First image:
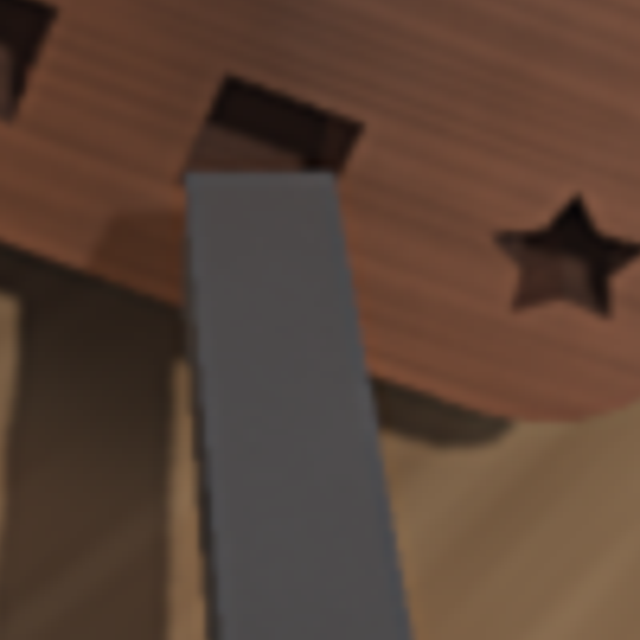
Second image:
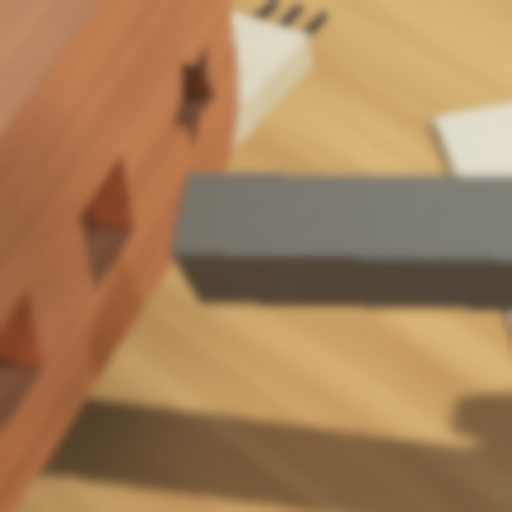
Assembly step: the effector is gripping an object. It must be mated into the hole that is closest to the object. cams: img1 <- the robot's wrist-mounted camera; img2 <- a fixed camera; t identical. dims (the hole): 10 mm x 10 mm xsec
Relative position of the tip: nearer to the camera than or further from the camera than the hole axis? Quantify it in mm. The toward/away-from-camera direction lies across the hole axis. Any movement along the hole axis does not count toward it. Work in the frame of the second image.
Nearer, 0.1 mm

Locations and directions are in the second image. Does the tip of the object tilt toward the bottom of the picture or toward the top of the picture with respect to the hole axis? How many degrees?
Down, 9.9°

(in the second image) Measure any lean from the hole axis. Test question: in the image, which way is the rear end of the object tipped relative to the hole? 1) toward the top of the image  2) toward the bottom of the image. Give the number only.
1

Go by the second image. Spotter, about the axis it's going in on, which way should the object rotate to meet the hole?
Clockwise

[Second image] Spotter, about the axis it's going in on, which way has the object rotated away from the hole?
Counterclockwise
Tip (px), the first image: [256, 232]
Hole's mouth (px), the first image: [269, 154]
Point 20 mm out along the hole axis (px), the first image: [238, 338]
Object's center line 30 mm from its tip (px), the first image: [290, 519]
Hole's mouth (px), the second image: [108, 223]
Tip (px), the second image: [191, 239]
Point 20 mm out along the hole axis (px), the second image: [294, 261]
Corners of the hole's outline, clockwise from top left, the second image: [121, 152], [135, 231], [94, 292], [79, 214]
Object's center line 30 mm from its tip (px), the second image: [484, 243]
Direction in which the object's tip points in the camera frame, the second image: [-0.97, -0.05, 0.23]
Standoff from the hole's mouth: 9.0 mm
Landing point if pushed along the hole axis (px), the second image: [107, 222]
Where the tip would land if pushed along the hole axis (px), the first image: [270, 153]

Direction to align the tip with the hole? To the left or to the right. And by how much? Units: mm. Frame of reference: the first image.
0.0 mm
